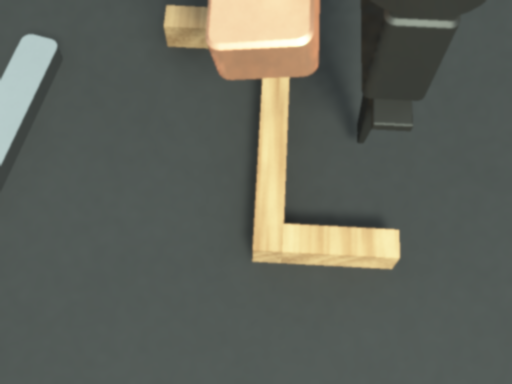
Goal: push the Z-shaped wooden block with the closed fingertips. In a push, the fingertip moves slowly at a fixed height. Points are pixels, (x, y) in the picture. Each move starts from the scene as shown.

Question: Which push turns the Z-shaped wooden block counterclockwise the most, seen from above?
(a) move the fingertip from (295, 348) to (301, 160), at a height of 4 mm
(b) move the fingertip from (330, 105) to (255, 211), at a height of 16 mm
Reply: (a)

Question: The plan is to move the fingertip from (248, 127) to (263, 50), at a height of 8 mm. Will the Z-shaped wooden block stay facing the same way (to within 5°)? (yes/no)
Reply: yes

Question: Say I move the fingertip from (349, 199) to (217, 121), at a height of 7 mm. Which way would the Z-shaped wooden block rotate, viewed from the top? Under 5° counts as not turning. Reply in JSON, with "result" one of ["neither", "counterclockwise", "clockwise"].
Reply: {"result": "clockwise"}

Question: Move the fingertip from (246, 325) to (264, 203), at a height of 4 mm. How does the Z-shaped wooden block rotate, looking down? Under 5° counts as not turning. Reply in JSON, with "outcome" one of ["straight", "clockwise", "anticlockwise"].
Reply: {"outcome": "straight"}

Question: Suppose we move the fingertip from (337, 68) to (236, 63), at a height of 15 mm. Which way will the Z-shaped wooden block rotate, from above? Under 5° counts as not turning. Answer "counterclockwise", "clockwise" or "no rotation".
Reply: counterclockwise

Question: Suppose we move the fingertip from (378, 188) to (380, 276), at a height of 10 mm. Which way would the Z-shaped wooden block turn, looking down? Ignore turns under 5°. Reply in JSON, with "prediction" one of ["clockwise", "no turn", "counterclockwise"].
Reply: {"prediction": "clockwise"}
